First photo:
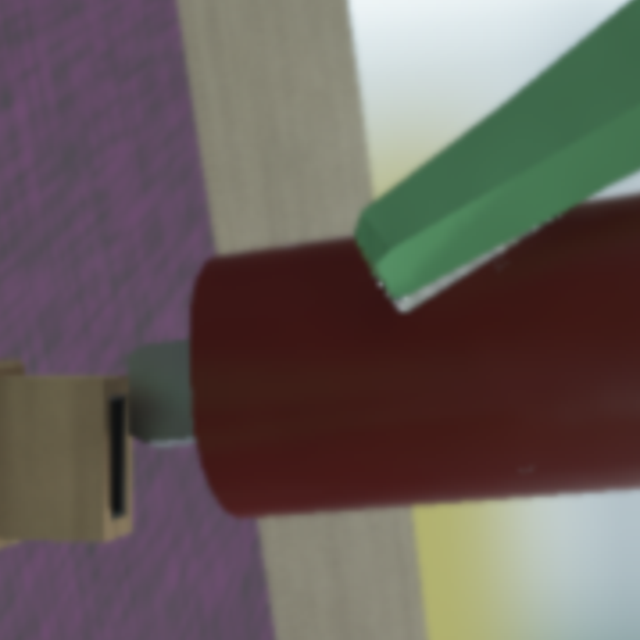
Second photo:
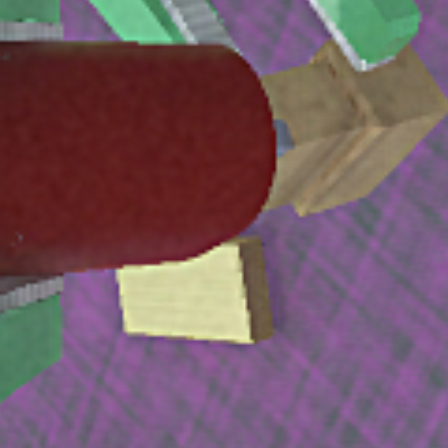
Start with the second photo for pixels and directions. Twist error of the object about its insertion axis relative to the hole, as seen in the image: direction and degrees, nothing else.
clockwise 11.9°
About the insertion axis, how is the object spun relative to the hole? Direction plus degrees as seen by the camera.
CW 11.9°
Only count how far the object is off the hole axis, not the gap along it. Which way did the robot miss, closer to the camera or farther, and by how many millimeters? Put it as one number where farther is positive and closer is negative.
-6 mm
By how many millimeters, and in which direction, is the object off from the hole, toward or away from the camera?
6 mm toward the camera
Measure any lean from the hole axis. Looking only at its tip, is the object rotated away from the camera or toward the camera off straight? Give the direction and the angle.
Away from the camera, 2.9°
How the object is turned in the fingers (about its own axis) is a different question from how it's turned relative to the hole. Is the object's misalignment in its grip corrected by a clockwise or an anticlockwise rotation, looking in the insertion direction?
Clockwise
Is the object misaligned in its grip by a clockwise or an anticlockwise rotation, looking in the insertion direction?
Anticlockwise
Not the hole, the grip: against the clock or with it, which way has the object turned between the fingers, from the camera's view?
against
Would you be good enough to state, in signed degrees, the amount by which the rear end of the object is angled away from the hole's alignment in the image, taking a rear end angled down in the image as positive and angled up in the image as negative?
-9.9°
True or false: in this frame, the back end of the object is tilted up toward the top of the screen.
True
